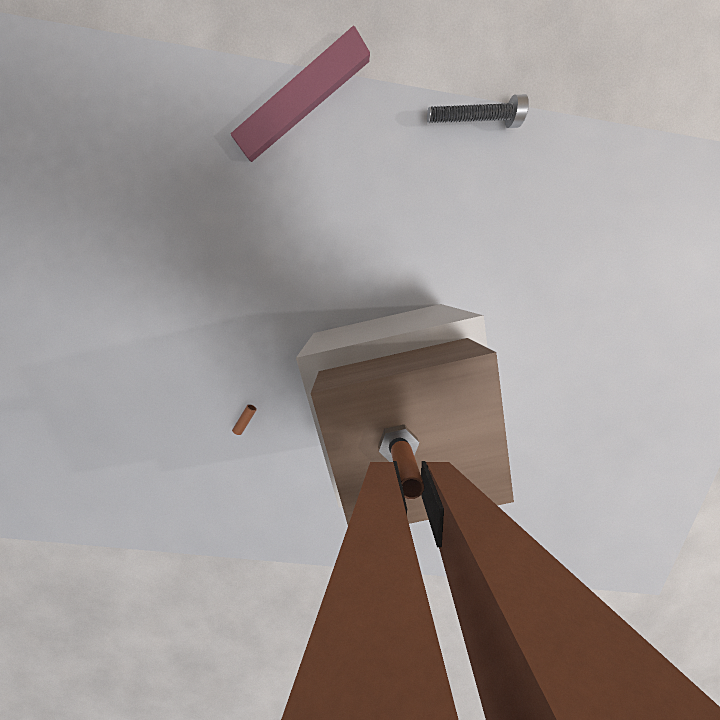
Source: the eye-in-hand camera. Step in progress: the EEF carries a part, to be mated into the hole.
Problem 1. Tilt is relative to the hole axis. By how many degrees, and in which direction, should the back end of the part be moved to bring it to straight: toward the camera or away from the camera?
2.9°, away from the camera
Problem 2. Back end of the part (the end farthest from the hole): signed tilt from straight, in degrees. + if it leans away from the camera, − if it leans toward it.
-2.9°
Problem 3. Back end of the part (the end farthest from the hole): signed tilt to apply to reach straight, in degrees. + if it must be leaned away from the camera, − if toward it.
2.9°
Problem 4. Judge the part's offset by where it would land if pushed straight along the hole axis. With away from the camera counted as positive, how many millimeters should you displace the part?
3 mm
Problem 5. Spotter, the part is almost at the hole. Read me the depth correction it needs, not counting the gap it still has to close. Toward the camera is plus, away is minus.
-3 mm
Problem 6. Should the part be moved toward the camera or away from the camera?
away from the camera
